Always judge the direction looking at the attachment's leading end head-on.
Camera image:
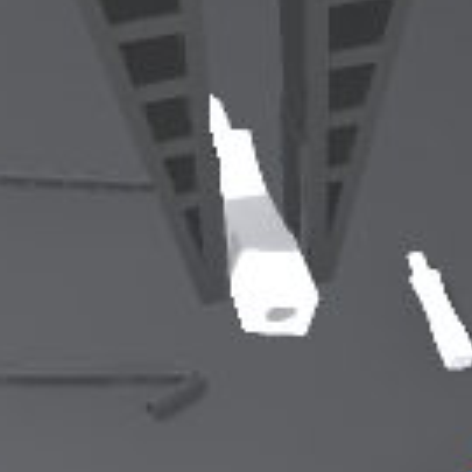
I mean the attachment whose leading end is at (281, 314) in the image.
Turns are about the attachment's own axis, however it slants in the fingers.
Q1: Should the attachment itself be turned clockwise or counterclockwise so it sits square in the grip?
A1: counterclockwise
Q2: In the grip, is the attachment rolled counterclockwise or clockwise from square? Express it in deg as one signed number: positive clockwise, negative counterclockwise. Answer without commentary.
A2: 18
